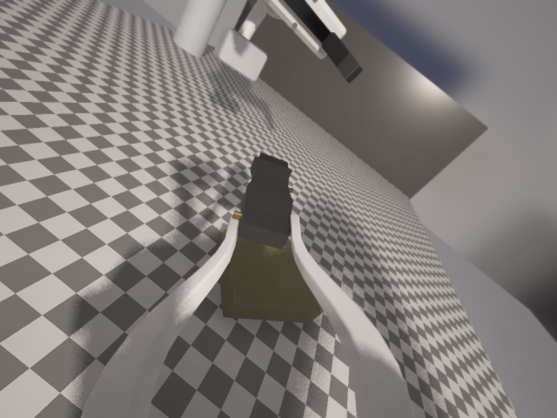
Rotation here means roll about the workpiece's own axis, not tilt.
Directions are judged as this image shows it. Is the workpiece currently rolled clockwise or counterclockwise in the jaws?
Clockwise
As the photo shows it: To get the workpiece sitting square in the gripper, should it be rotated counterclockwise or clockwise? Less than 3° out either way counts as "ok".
Counterclockwise
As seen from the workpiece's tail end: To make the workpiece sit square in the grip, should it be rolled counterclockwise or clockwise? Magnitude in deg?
Counterclockwise, 20°
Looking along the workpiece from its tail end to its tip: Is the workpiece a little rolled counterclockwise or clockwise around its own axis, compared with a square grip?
Clockwise
